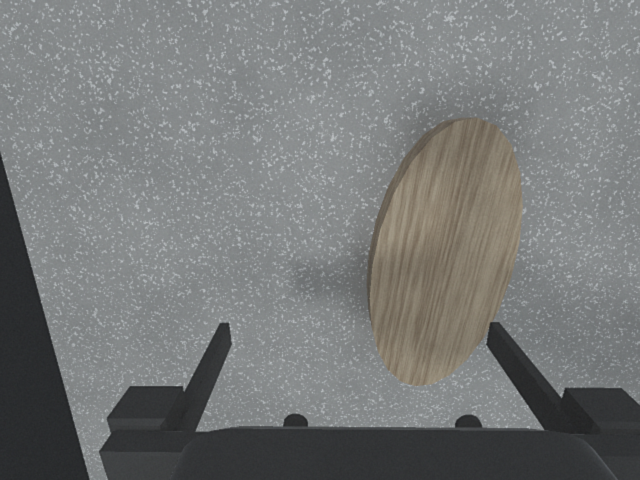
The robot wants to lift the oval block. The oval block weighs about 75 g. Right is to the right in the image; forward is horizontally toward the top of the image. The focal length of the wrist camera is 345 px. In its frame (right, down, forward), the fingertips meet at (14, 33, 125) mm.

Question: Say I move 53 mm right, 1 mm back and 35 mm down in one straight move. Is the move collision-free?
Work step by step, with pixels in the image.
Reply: Path of the gripper's tip: (357, 332) to (468, 290)
Height above the table: 67 mm to 32 mm
Nothing is in the way.
Answer: Yes.

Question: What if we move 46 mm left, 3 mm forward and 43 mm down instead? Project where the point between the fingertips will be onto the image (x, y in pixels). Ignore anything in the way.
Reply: (254, 272)

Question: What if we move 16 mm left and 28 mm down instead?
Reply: (316, 294)

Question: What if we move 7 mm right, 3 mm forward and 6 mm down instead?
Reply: (375, 317)

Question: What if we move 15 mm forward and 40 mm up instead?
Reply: (373, 377)

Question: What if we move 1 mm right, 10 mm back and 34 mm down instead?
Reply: (353, 308)

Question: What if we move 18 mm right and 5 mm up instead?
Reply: (410, 342)

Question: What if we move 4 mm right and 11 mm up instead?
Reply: (372, 352)

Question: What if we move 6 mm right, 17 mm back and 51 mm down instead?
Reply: (361, 302)
